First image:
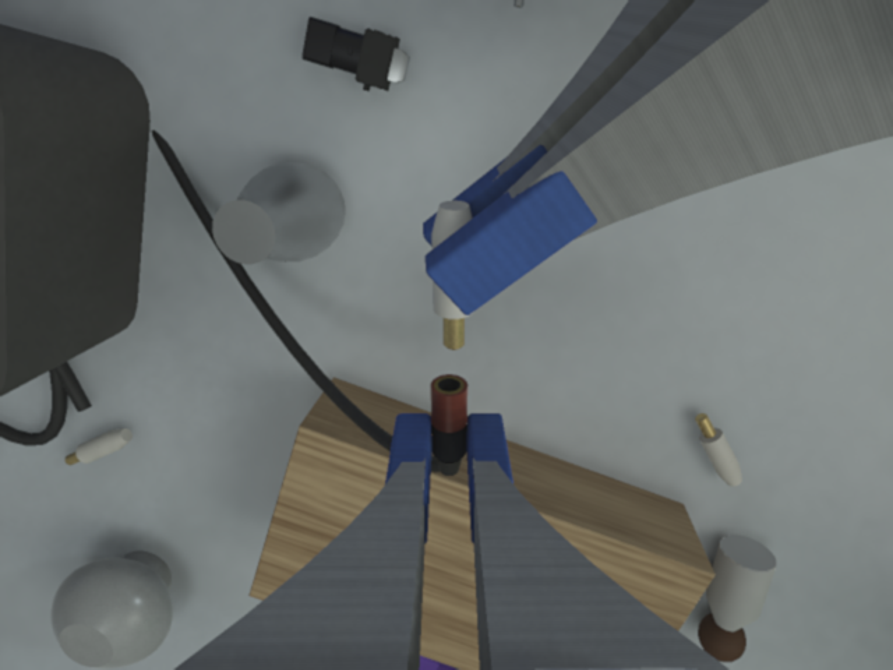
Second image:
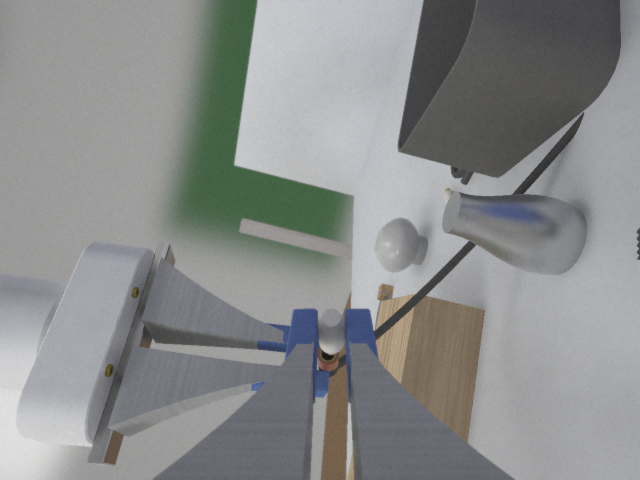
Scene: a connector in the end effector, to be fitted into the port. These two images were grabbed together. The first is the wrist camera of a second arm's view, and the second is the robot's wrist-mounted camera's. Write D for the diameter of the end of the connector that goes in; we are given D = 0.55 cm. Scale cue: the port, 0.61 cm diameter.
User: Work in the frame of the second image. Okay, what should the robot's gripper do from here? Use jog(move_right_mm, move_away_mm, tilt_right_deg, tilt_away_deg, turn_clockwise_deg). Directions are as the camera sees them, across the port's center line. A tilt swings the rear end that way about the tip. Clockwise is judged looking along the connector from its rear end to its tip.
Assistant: jog(-1.7, 1.3, 0, 0, 0)
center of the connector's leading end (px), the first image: (453, 346)
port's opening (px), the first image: (449, 385)
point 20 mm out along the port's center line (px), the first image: (449, 319)
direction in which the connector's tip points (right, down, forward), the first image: [-0.01, 0.86, 0.51]
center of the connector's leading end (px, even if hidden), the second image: (331, 349)
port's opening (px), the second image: (328, 353)
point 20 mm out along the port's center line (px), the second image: (327, 339)
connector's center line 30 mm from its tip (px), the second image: (331, 324)
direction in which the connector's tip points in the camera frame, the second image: [0.01, 0.54, 0.84]
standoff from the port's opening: 11.0 mm
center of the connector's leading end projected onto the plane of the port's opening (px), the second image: (331, 356)
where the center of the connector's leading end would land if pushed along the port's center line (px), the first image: (453, 381)

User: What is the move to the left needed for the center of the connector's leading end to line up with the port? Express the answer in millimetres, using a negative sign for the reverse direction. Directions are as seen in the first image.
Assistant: 1.2

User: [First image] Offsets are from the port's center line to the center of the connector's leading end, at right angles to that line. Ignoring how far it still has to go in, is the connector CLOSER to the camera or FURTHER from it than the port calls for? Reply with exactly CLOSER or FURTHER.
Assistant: FURTHER

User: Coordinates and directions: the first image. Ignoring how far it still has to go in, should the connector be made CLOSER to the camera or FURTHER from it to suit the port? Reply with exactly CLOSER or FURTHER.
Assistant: CLOSER
